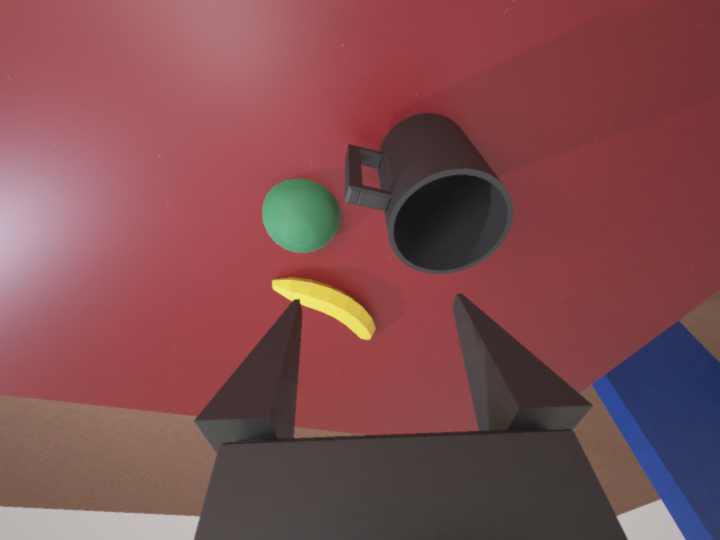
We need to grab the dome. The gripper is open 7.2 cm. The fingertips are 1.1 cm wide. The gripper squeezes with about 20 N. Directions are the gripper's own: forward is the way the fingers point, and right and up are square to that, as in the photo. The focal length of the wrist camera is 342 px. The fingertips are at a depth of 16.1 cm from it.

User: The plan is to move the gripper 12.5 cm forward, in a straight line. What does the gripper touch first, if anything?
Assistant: Nothing

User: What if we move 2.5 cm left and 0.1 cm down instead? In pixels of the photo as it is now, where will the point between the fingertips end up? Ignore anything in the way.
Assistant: [324, 306]

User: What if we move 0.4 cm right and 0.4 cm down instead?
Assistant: [385, 309]
